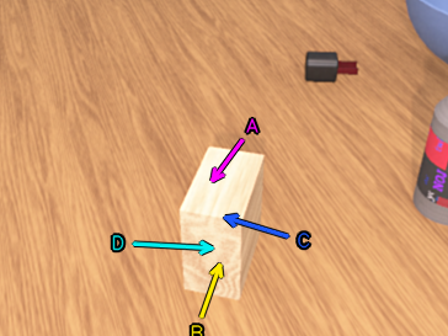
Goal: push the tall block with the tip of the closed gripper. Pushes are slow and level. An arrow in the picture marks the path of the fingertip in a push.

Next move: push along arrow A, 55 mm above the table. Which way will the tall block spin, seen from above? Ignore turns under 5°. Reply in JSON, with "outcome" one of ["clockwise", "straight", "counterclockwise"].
{"outcome": "counterclockwise"}
